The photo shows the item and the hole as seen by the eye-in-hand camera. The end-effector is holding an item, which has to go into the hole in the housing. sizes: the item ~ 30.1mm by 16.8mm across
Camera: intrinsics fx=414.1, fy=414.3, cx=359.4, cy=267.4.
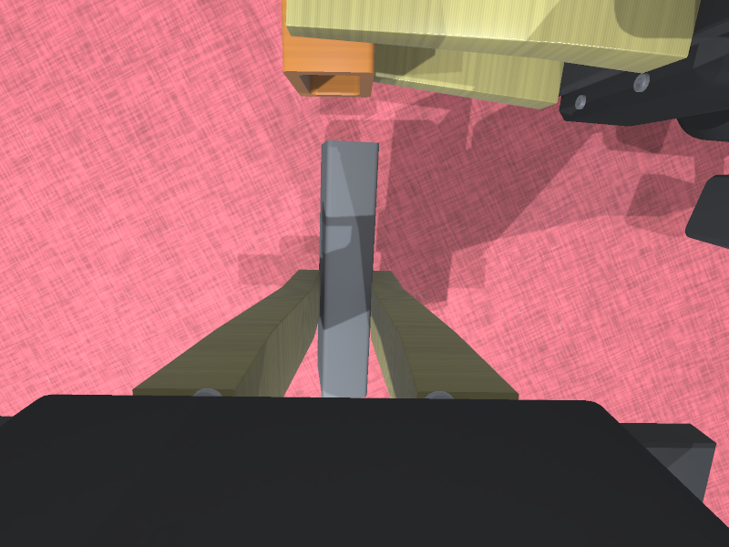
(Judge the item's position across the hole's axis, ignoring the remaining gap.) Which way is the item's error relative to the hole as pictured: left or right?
Right
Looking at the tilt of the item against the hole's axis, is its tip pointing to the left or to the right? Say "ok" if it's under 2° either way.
ok
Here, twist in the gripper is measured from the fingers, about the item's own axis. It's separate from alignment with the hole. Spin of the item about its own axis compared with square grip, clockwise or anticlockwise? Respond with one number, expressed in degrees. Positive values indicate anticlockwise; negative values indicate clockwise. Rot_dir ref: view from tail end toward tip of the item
-9
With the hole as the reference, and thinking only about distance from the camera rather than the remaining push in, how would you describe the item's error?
Further from the camera than the target
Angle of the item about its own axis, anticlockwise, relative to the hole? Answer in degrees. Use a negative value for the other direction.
-9
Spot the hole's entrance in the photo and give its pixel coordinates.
(332, 86)
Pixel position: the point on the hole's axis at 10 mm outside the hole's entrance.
(332, 118)
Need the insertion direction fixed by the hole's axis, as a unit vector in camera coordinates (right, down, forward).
[0.01, -0.97, -0.22]
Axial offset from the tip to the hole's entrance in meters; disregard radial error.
0.018 m
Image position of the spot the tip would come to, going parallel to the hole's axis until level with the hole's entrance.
(348, 89)
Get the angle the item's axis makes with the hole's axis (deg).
2°
